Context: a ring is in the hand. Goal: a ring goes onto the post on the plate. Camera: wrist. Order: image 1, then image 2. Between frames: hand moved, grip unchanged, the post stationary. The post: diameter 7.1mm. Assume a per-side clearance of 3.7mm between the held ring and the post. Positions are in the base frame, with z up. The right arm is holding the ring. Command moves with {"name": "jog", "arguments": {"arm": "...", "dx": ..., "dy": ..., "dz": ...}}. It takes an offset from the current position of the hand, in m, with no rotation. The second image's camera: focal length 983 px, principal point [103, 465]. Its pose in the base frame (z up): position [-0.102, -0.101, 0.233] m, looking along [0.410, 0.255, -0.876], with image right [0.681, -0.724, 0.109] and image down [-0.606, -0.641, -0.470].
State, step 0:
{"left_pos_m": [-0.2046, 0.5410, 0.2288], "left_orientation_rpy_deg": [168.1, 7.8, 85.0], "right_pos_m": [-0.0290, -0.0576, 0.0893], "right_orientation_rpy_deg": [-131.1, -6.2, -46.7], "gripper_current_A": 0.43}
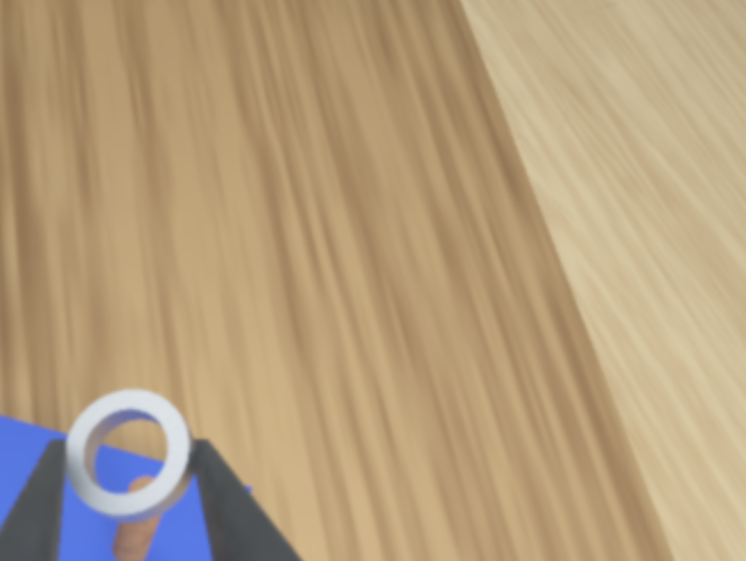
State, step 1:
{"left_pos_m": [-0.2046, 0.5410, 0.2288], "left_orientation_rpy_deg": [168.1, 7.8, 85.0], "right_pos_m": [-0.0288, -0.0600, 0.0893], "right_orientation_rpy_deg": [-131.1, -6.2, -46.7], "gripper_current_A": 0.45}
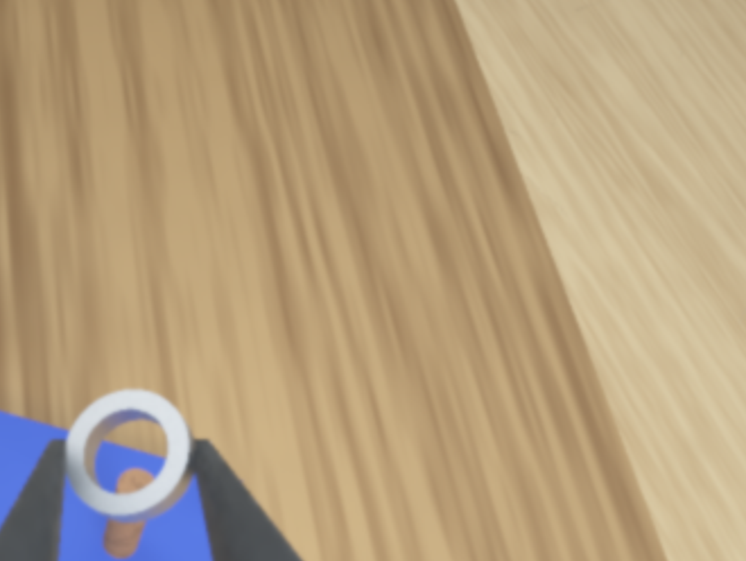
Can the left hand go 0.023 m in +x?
{"name": "jog", "arguments": {"arm": "left", "dx": 0.0230, "dy": 0.0000, "dz": 0.0000}}

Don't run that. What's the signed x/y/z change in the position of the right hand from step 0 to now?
[0.0002, -0.0024, 0.0000]
